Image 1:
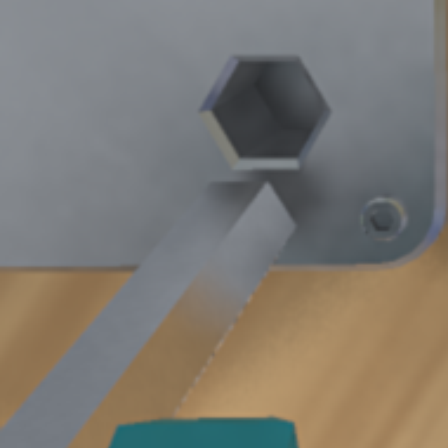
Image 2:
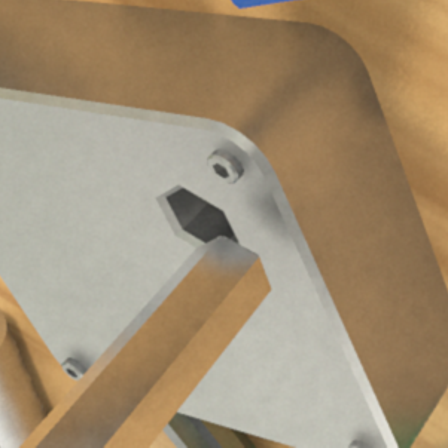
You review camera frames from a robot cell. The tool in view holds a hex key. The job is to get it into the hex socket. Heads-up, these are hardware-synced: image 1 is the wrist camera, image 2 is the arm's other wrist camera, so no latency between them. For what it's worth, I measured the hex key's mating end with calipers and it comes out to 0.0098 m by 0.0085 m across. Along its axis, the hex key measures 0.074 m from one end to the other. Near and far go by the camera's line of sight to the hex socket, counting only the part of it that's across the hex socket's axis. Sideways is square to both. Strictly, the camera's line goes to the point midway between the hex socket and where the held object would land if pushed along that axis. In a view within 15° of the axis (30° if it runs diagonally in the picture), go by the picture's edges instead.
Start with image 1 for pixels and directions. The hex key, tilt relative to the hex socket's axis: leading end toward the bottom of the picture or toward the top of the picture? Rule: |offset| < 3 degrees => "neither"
Up

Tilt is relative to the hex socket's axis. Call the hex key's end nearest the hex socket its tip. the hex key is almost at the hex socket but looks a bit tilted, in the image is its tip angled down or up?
its tip is angled up.

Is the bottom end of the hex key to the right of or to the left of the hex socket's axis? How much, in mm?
0.6 mm left

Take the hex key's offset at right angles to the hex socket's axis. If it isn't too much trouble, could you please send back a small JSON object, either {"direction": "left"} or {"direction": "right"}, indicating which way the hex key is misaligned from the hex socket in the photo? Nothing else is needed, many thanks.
{"direction": "left"}

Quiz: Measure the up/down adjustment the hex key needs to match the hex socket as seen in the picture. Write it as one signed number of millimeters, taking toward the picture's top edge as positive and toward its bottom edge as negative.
+9.2 mm

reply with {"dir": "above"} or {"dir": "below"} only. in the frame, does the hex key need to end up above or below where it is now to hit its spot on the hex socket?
{"dir": "above"}

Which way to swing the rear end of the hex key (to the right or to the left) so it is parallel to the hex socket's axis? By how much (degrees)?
4 degrees left

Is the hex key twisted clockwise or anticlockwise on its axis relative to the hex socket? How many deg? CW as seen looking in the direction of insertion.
1 degree clockwise
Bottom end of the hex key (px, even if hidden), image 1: (242, 223)
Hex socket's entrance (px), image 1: (265, 112)
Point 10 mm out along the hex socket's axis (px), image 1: (223, 139)
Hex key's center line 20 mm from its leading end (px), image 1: (163, 330)
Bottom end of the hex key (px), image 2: (236, 265)
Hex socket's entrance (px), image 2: (198, 223)
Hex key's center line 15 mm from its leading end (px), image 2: (155, 362)
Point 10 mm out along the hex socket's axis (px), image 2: (141, 283)
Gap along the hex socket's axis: 4.3 mm
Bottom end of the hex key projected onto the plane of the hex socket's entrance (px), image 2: (260, 239)
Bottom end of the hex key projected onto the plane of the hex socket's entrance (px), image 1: (260, 209)

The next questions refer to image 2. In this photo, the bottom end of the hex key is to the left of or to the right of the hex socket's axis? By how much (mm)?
6.5 mm right
